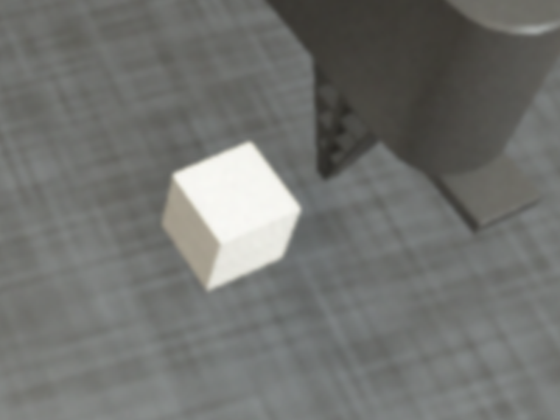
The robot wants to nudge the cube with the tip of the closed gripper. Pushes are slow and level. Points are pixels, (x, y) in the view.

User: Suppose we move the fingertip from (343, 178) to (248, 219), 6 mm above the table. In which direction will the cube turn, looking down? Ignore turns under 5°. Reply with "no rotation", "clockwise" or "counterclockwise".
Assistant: no rotation
